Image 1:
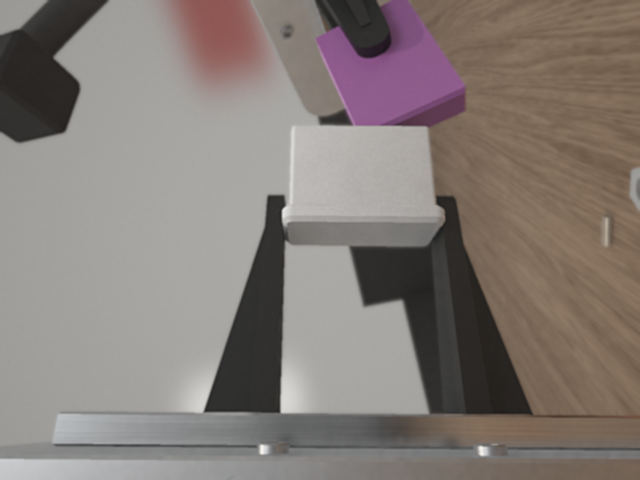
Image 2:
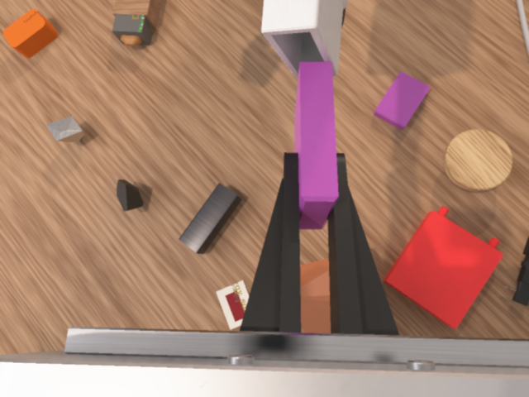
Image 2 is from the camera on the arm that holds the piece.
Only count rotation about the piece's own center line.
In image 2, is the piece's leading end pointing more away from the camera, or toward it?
Away

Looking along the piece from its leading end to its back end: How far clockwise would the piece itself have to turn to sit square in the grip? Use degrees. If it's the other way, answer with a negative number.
0

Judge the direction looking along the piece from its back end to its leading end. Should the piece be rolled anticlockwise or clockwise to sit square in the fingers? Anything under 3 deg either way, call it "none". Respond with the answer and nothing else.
none

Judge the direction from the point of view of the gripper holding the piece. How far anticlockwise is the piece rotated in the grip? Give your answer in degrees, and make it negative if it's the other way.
0
